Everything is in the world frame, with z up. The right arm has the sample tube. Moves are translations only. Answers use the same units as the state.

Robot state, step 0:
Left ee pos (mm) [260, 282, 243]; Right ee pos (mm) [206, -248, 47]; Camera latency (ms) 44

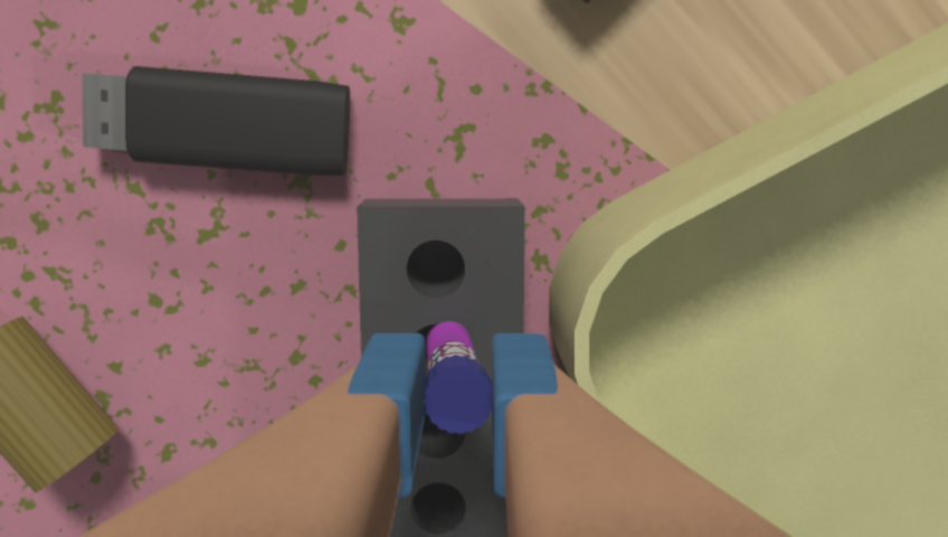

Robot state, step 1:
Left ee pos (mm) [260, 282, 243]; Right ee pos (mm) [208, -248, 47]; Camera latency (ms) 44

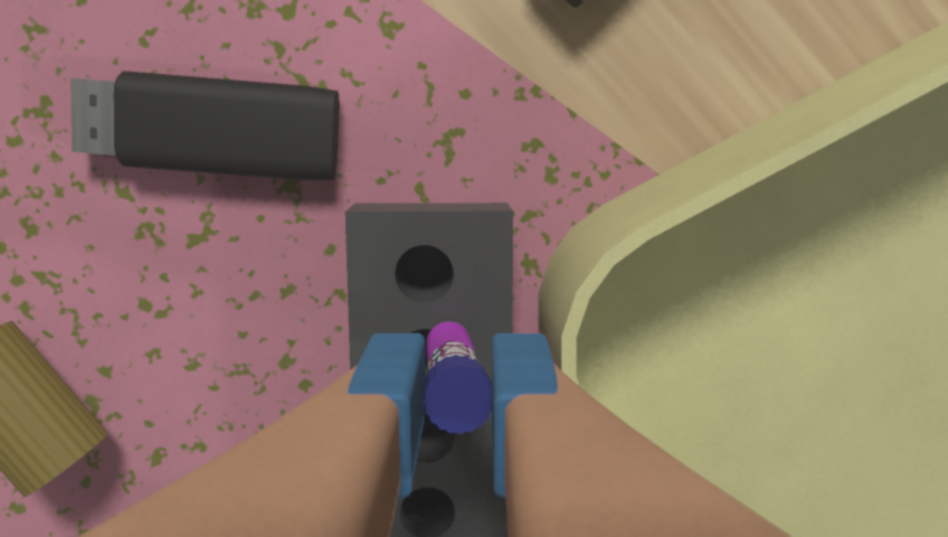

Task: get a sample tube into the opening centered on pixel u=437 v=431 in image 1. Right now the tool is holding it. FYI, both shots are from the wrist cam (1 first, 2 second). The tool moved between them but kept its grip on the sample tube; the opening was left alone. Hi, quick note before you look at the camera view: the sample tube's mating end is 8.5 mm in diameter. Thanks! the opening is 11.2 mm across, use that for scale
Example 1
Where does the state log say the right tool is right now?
[208, -248, 47]
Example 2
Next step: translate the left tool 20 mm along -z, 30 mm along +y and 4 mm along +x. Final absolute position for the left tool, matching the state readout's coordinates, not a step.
[264, 312, 223]
